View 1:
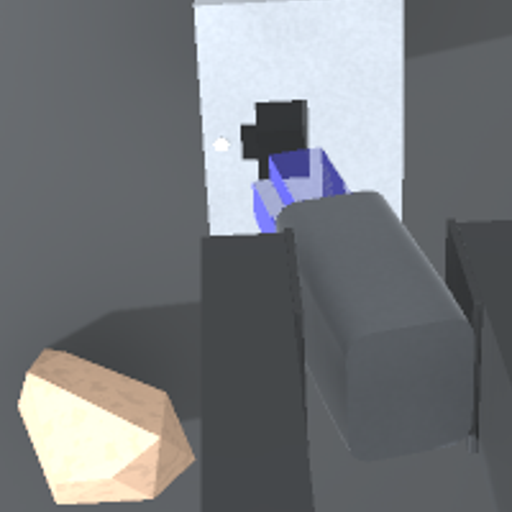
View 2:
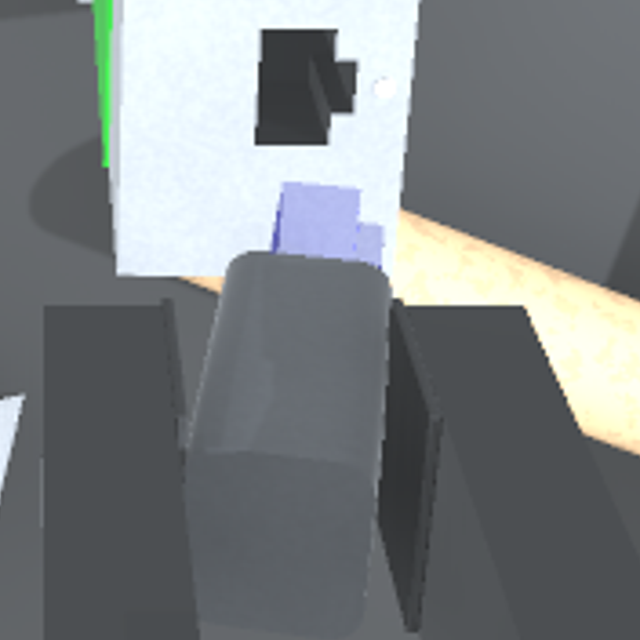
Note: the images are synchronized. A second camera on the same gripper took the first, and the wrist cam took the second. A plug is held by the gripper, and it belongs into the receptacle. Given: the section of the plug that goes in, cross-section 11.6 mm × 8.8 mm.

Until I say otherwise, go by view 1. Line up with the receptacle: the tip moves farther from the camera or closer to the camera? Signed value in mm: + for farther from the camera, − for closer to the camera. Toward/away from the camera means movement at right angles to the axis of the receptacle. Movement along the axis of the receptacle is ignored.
4.4
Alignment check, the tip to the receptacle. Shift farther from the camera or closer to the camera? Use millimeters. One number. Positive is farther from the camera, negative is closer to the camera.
4.4
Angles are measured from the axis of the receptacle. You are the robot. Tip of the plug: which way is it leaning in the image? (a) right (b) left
b
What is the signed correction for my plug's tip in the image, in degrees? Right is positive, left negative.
12°
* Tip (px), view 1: (296, 191)
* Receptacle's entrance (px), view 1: (282, 140)
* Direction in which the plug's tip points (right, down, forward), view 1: [-0.20, -0.40, 0.89]
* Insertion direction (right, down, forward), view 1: [0.00, -0.43, 0.90]
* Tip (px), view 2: (317, 242)
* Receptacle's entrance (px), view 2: (295, 87)
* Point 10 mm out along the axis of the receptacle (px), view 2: (309, 132)
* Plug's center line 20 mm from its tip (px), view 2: (299, 370)
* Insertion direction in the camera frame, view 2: [0.00, -0.43, 0.90]
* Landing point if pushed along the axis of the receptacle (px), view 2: (286, 129)
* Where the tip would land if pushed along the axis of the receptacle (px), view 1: (286, 111)
